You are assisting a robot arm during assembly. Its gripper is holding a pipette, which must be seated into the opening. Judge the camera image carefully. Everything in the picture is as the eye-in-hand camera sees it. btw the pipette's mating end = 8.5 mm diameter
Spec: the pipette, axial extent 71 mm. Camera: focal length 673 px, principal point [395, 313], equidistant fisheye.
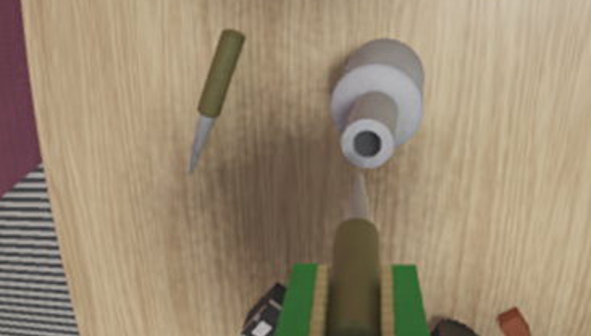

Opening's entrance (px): [367, 144]
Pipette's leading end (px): [359, 175]
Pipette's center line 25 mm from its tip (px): [357, 221]
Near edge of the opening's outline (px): [370, 130]
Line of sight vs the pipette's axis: 26°
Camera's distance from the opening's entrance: 20.9 cm
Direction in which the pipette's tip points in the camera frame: [-0.03, -0.62, 0.79]
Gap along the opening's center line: 25.6 mm
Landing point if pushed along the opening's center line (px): [367, 144]
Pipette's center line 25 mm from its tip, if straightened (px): [349, 215]
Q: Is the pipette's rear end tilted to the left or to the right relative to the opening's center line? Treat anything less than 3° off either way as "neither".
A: Right
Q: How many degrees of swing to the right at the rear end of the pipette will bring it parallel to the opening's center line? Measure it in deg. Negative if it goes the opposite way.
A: -5
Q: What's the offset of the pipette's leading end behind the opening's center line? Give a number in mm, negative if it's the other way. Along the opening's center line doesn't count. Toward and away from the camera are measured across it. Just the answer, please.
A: 0.0
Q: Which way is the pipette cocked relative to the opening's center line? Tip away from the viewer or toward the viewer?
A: Toward
